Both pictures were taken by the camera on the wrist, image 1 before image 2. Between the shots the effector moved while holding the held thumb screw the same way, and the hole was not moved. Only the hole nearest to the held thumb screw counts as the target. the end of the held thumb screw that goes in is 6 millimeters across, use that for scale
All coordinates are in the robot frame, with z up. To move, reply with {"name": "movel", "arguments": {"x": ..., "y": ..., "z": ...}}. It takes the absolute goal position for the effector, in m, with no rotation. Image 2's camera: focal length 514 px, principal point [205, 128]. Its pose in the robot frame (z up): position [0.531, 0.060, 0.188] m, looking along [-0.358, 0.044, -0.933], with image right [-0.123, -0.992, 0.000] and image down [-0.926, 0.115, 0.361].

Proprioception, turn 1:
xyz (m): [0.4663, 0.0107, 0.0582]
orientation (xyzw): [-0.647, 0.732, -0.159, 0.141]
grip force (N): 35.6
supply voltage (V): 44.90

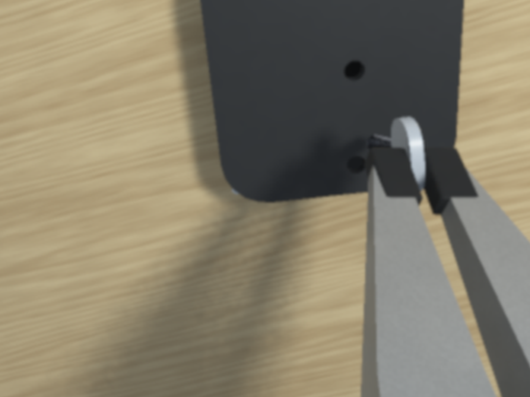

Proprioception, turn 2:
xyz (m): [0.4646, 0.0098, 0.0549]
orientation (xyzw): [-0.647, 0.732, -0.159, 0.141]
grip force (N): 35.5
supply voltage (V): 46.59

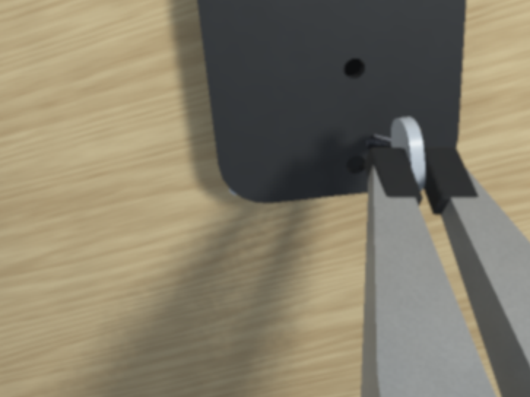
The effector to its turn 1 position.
{"name": "movel", "arguments": {"x": 0.4663, "y": 0.0107, "z": 0.0582}}
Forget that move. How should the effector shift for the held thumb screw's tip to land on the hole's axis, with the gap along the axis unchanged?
{"name": "movel", "arguments": {"x": 0.4547, "y": 0.0153, "z": 0.0549}}
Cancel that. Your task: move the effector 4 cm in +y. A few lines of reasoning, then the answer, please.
Now at [0.4646, 0.0098, 0.0549]
Move by [0.0000, 0.0400, 0.0000]
x: 0.4646 + 0.0000 = 0.4646
y: 0.0098 + 0.0400 = 0.0498
z: 0.0549 + 0.0000 = 0.0549
=> {"name": "movel", "arguments": {"x": 0.4646, "y": 0.0498, "z": 0.0549}}
